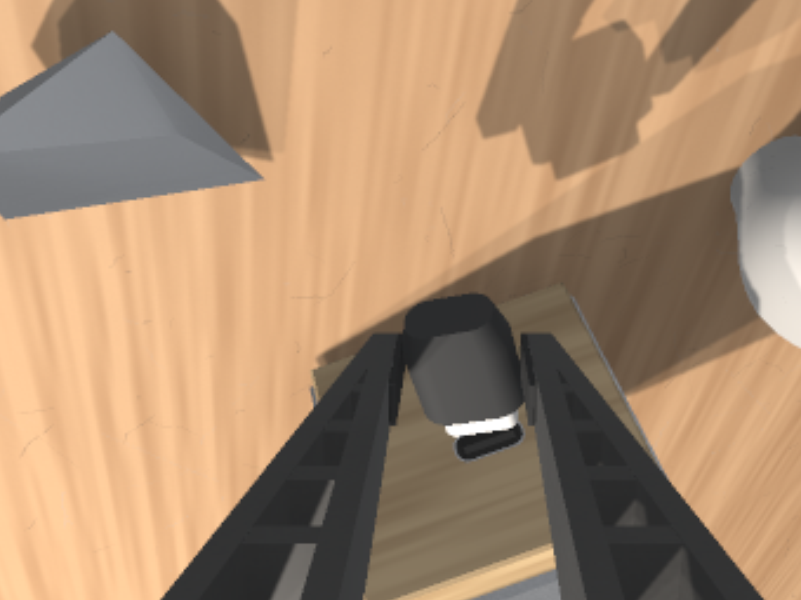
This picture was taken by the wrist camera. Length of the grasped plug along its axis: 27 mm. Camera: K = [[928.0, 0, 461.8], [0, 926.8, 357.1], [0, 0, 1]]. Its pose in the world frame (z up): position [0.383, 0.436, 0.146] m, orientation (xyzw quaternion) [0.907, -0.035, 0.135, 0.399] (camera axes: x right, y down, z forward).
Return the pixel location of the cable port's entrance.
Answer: (489,439)
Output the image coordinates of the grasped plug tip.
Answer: (482,421)
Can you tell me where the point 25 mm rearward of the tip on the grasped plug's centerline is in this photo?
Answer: (451,325)
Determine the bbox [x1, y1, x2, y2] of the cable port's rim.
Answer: [455, 420, 522, 459]
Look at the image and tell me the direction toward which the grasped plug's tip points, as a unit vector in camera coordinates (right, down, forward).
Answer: [0.22, 0.68, 0.70]
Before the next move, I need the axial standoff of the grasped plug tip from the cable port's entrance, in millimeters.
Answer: 17.6 mm
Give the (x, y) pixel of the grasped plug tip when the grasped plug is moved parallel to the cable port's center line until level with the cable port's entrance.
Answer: (497,471)
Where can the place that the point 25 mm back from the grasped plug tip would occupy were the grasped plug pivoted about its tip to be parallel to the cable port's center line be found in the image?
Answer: (455,334)
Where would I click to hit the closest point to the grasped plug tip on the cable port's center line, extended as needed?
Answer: (473,389)
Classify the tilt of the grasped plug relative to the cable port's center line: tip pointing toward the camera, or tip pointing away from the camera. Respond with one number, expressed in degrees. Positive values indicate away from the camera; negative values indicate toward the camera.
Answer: -6
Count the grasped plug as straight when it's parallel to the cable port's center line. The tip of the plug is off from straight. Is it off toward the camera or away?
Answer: toward
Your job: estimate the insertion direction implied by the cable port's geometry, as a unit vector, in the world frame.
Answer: [0.24, -0.97, 0.00]
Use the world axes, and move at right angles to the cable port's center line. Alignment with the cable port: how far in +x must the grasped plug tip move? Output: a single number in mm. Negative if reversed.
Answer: 0.5
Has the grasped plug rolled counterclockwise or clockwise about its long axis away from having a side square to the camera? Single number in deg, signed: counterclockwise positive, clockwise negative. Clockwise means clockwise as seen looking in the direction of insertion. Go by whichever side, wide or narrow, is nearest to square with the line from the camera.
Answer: -13
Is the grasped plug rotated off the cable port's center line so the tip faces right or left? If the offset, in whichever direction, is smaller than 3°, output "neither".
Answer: neither
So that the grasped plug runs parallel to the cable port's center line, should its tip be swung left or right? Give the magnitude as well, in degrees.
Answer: 0°
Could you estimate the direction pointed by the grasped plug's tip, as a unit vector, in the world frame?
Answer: [0.25, -0.96, 0.10]
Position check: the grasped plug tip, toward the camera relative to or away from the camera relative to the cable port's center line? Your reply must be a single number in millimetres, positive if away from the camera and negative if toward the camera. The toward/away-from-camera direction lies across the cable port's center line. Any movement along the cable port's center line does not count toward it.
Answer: -7.8
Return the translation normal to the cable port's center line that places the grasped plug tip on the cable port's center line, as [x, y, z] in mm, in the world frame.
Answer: [0.5, 0.1, -7.8]
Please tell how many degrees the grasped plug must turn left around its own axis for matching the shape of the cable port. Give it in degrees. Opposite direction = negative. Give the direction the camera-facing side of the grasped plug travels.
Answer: -15
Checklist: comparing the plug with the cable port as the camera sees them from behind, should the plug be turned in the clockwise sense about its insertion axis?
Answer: No
